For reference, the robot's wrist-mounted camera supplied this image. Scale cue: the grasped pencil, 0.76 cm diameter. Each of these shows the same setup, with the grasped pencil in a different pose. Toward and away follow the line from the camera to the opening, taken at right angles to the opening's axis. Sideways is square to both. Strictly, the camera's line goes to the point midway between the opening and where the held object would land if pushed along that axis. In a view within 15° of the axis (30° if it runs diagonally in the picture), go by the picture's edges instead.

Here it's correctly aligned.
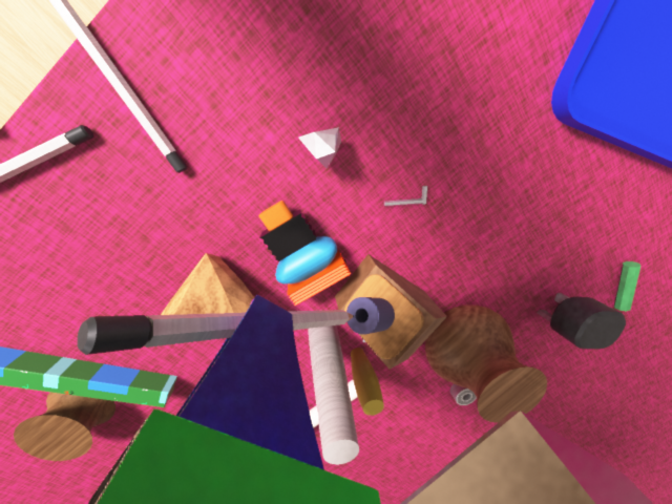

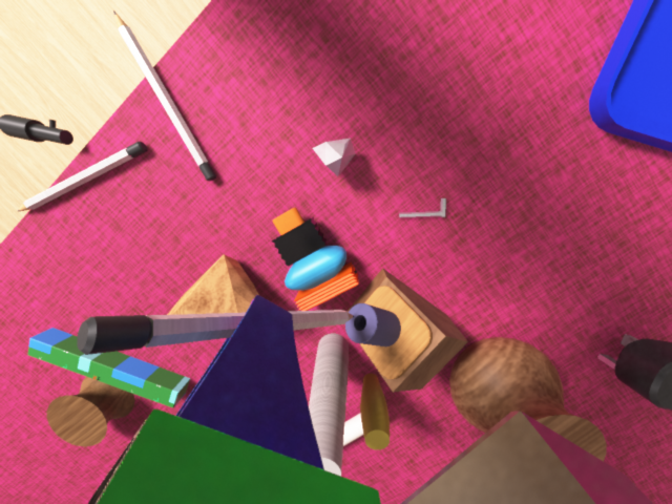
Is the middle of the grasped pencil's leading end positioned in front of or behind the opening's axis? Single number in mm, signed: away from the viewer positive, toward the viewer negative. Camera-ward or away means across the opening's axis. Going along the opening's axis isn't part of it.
4
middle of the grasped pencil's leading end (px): (353, 316)
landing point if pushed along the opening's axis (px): (355, 316)
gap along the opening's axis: 2 mm

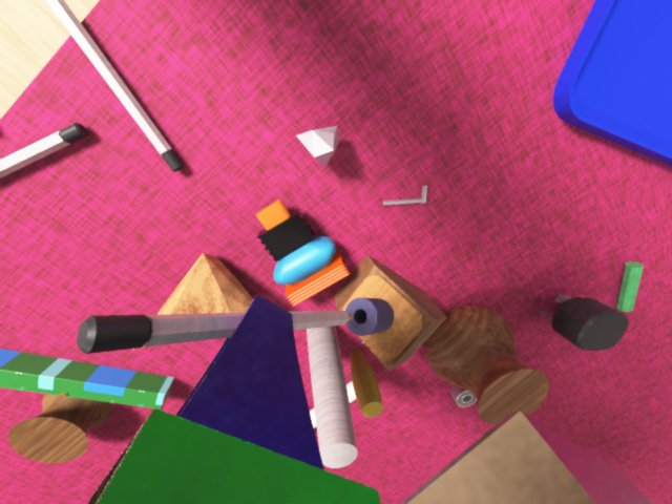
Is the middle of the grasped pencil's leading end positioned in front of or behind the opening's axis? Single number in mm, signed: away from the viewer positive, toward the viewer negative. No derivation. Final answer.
0
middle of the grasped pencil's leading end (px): (353, 316)
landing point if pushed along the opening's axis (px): (359, 316)
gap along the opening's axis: 7 mm

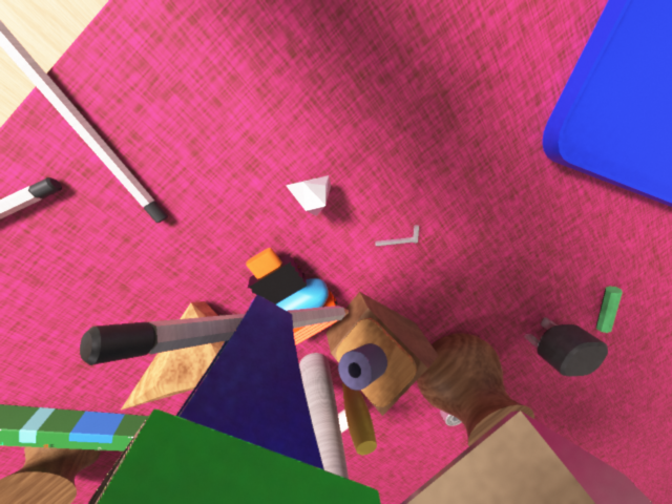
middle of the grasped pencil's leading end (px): (349, 311)
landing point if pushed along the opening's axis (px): (356, 310)
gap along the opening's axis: 9 mm
